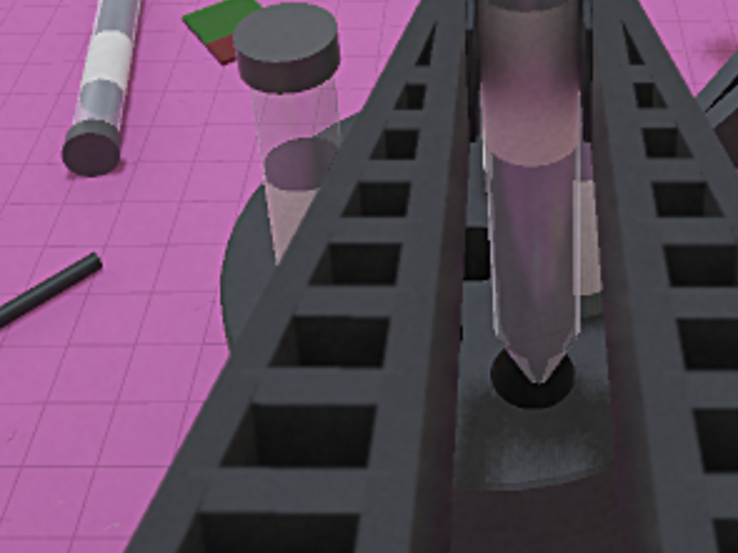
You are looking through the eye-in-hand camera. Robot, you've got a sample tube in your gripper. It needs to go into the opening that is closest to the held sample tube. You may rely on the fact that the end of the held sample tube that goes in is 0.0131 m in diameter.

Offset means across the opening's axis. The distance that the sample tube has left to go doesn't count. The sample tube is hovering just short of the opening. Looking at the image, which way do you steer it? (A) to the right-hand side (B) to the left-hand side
B

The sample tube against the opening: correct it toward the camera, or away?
away

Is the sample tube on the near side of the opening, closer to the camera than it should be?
Yes

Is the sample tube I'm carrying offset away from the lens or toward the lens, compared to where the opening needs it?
It's offset toward the lens.
